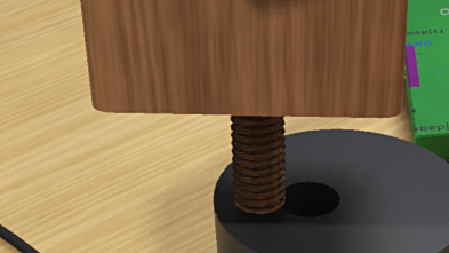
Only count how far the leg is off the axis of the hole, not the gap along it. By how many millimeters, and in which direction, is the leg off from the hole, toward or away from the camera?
1.7 mm toward the camera
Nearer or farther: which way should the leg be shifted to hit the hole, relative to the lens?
Farther
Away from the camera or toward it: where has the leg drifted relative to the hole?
Toward it
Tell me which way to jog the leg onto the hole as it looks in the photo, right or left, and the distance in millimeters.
Right, 5.7 millimeters
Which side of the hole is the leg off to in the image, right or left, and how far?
Left, 5.7 mm
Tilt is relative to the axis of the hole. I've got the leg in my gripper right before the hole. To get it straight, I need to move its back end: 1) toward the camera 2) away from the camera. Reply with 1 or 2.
1
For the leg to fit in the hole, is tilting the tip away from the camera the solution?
Yes
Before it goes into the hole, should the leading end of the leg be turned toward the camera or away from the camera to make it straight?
away
